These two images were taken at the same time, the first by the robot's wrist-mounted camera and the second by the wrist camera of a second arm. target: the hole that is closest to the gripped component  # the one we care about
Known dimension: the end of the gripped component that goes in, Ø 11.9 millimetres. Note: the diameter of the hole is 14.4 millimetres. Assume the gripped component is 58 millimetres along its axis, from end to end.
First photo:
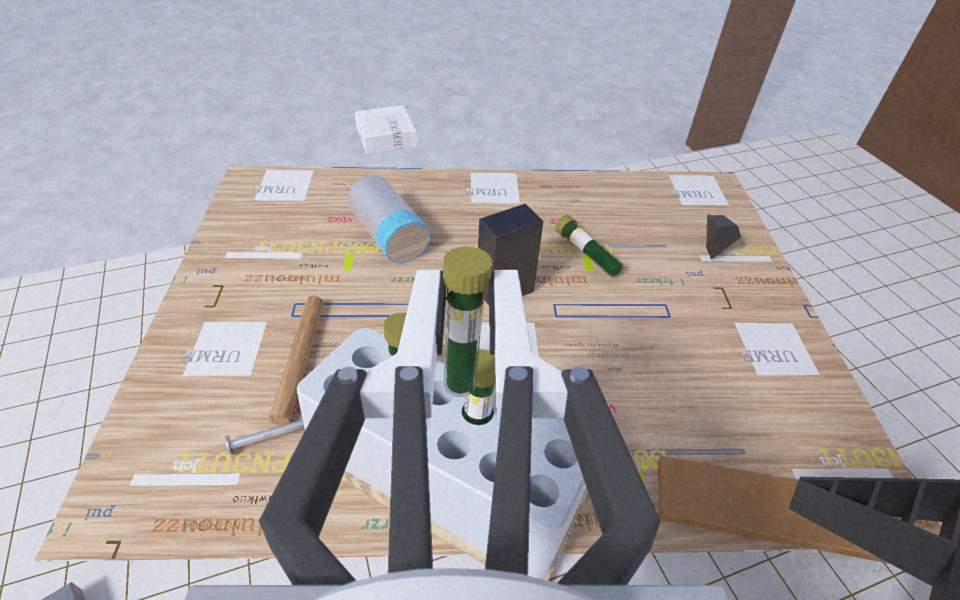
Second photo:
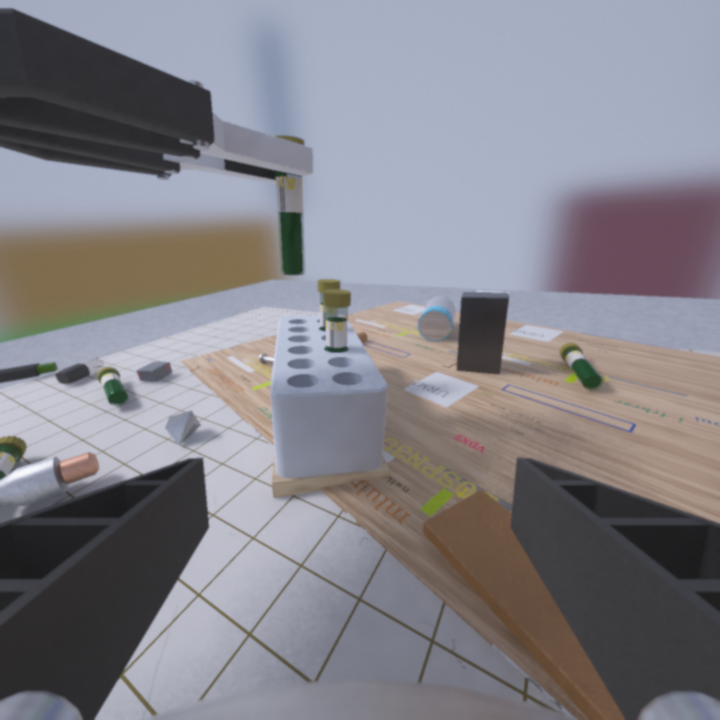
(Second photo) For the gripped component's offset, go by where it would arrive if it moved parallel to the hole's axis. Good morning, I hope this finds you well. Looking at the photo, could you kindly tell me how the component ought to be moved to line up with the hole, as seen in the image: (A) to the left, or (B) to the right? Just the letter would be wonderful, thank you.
B
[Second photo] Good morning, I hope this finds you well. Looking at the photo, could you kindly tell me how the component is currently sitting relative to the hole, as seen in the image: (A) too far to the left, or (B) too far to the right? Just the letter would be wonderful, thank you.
A
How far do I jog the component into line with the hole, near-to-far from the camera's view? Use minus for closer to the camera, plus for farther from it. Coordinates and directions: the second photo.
+1.6 mm
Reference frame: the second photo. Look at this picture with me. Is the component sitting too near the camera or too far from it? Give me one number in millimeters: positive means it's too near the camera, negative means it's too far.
+1.6 mm
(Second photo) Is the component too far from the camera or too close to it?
Too close to the camera, by 1.6 mm.
